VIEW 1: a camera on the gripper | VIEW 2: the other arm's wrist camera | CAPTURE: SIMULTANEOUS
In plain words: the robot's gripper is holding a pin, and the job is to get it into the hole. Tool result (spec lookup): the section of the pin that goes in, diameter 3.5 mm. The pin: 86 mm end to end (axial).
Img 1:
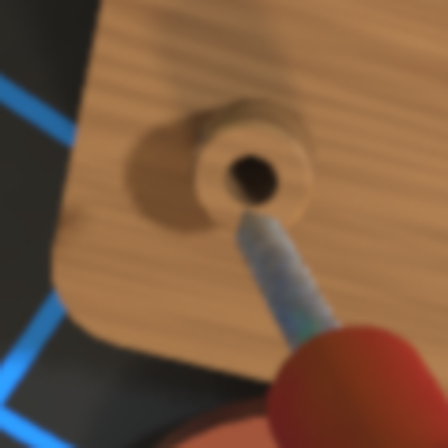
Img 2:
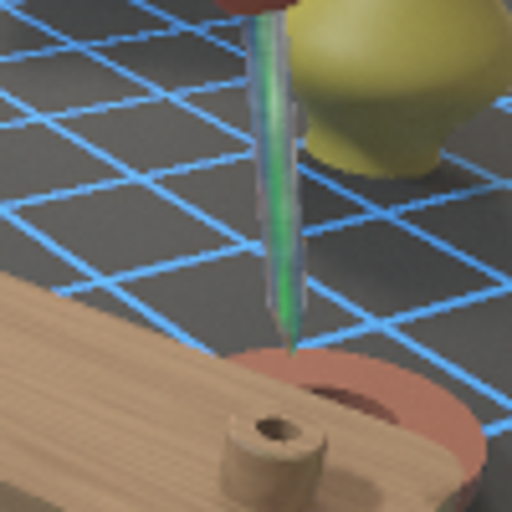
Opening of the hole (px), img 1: x=251, y=180
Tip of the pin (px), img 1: x=245, y=212
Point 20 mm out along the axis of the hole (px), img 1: x=230, y=277
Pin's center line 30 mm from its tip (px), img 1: x=340, y=384
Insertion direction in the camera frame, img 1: [-0.08, -0.46, 0.89]
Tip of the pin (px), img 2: x=292, y=355
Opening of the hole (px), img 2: x=278, y=429
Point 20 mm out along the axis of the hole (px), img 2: x=320, y=228
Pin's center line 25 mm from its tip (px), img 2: x=268, y=75
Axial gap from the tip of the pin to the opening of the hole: 7.7 mm
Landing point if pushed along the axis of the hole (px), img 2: x=276, y=430
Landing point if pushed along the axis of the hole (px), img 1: x=253, y=178
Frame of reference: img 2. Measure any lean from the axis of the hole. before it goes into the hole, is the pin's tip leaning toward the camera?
yes
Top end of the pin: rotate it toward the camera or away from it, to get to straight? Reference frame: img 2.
Toward
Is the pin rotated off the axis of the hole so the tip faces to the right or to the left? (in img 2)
Right
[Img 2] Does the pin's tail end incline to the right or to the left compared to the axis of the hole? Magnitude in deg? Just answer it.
Left, 15 degrees
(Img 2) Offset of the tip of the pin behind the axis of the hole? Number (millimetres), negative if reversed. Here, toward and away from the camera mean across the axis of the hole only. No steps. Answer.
-0.2
